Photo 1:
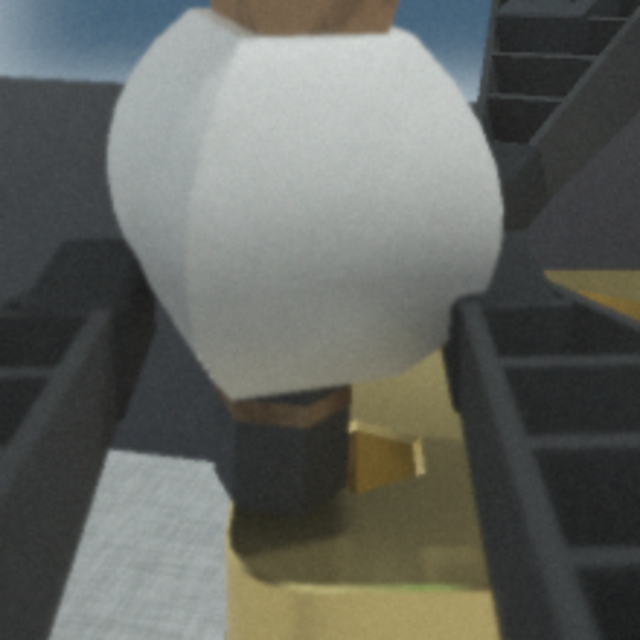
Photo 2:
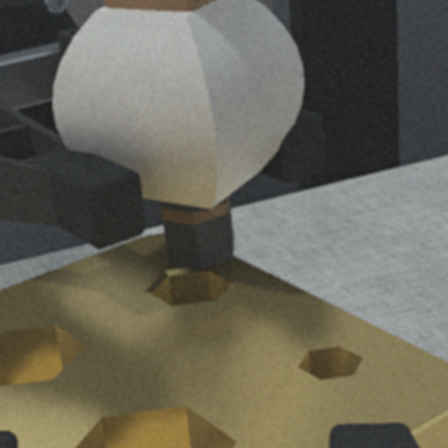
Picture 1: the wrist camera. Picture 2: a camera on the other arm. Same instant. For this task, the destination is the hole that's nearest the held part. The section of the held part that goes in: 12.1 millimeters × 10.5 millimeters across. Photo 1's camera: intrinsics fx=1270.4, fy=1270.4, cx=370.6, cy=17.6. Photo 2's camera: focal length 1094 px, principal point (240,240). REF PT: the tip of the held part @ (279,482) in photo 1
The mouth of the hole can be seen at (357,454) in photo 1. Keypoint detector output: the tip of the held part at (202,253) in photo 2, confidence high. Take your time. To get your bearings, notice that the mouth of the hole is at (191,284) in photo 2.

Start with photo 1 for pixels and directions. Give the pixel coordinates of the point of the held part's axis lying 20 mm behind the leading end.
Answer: (287,267)
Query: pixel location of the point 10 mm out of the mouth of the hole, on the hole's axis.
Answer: (358,354)
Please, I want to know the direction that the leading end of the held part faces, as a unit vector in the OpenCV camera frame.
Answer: [-0.05, 0.99, 0.15]
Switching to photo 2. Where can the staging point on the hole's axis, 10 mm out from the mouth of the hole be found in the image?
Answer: (184,226)
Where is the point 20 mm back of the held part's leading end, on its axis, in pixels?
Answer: (186,138)
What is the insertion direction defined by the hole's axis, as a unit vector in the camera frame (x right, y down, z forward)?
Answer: [0.08, 0.90, 0.42]
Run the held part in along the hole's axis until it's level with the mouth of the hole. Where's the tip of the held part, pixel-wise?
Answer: (202,257)
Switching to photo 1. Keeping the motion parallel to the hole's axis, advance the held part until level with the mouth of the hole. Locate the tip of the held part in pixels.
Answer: (279,490)
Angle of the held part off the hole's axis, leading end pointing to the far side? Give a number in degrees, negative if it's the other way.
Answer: 0
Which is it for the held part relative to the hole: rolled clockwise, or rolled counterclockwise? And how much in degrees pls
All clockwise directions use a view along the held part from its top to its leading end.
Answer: 21 deg counterclockwise
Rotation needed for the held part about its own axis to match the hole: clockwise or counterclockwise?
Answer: Clockwise
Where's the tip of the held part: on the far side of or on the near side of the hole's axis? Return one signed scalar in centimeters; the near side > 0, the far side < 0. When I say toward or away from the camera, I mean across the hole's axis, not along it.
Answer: 0.65
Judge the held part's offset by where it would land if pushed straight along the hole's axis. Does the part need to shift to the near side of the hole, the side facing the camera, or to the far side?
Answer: far
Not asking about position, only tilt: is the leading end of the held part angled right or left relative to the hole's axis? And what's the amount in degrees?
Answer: 2 deg left
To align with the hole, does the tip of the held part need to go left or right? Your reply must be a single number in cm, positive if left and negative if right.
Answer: -0.71
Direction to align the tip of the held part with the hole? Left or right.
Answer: Right
